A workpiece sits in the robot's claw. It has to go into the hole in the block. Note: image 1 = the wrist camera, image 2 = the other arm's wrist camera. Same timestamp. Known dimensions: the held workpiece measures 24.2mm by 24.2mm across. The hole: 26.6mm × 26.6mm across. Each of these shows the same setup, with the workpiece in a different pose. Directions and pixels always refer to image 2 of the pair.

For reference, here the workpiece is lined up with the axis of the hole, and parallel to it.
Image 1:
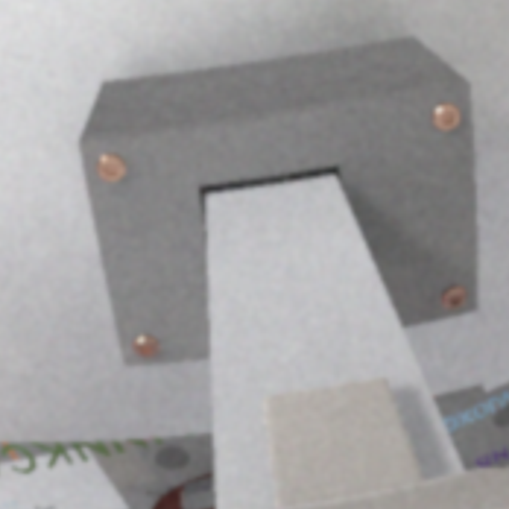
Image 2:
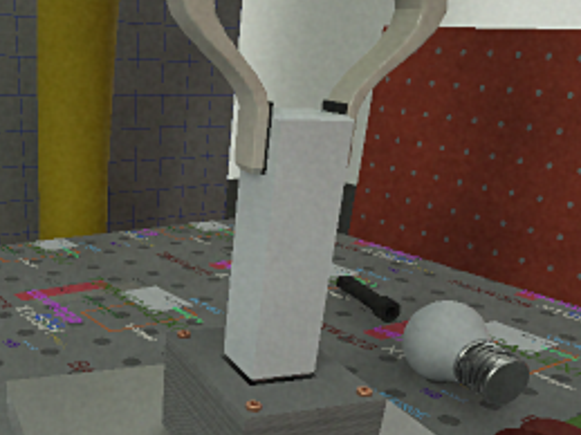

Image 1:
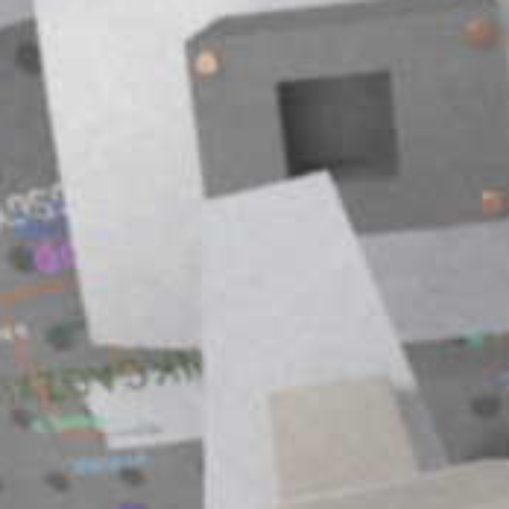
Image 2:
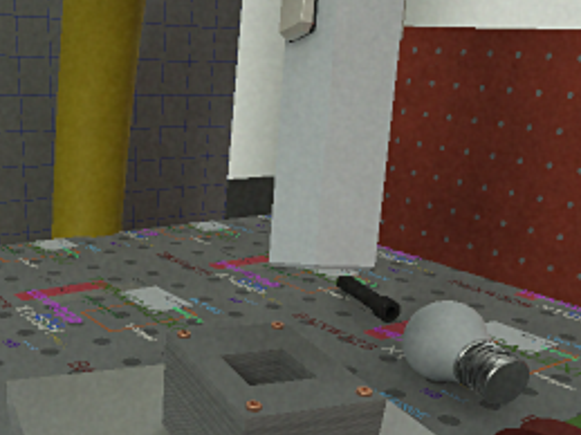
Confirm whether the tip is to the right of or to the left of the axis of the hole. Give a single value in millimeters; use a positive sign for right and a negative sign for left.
13.3
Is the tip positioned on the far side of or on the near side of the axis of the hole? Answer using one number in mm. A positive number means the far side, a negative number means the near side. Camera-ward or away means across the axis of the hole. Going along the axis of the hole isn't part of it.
-3.4
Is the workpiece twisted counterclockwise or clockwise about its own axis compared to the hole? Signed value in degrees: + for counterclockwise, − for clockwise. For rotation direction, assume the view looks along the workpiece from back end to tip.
6
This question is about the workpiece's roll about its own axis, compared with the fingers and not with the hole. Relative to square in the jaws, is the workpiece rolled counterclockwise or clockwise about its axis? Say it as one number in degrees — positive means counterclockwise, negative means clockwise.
6
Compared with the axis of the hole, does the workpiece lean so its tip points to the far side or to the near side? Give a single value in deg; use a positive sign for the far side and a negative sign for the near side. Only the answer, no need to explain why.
-14
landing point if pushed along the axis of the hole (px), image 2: [304, 374]
